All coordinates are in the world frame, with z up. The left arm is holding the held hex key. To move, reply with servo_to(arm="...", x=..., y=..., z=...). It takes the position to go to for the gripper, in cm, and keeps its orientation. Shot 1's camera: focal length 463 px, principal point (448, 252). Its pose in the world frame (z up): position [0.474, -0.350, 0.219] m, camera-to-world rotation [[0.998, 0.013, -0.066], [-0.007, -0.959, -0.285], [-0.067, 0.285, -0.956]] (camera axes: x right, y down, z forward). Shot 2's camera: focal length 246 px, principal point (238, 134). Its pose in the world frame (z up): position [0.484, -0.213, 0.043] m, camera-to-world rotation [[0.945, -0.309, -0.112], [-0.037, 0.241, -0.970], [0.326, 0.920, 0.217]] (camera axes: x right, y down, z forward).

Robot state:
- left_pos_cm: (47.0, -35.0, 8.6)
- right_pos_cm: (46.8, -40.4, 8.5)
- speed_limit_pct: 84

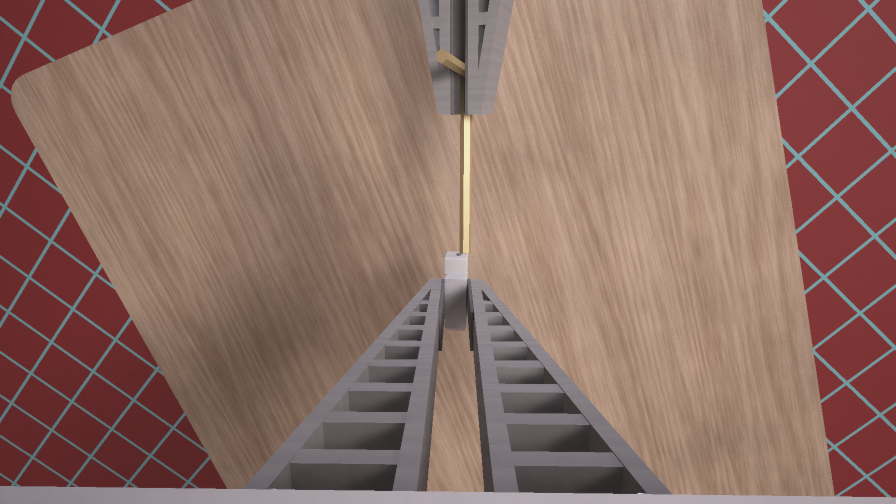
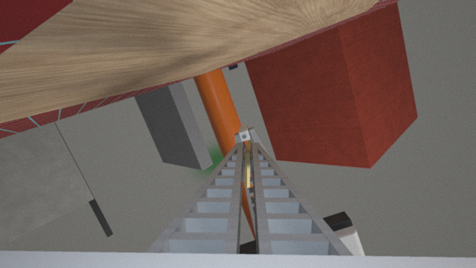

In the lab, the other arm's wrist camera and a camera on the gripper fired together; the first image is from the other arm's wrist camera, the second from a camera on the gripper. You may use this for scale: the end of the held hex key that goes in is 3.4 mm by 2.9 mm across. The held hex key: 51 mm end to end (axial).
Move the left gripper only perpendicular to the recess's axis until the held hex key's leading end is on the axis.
servo_to(arm="left", x=46.7, y=-35.0, z=8.1)
